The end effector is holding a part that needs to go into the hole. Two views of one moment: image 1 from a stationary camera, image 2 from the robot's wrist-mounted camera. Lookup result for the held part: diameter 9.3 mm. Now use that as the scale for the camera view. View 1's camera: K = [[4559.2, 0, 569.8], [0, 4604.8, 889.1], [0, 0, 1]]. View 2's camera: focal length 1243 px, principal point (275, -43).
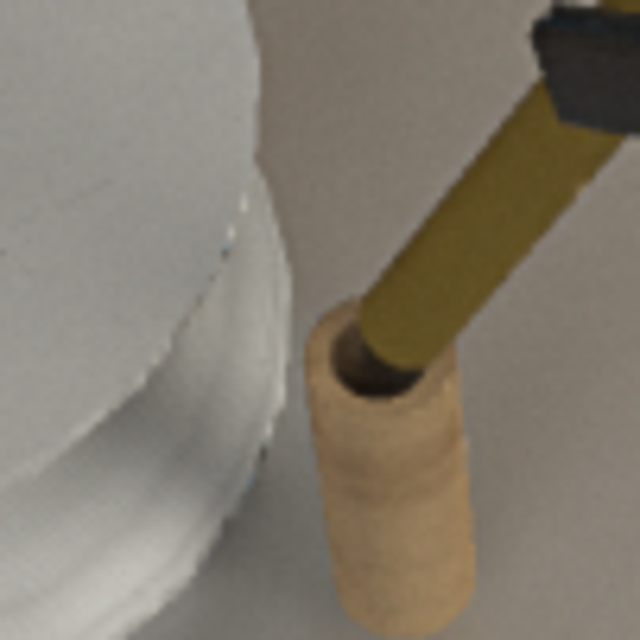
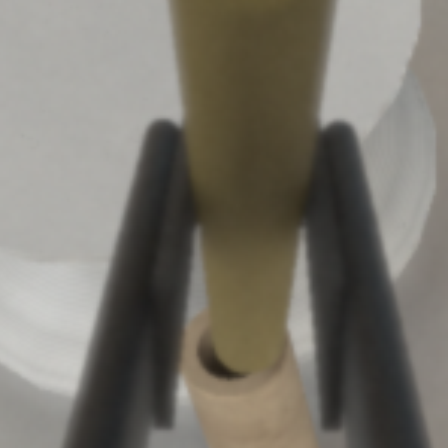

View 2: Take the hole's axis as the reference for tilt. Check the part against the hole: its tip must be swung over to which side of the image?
Right

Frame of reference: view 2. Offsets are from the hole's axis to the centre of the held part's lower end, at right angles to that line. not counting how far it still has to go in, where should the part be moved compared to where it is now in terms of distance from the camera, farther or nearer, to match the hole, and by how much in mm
farther, 2 mm

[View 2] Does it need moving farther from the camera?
Yes.

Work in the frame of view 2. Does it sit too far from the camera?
No.

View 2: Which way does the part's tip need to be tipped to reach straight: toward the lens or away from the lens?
Toward the lens, by 24°.

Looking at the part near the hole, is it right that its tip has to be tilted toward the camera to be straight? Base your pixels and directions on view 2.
Yes

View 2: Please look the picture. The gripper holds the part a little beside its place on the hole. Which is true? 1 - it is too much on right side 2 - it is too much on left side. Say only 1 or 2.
1

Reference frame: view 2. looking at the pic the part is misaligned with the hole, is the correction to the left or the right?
to the left
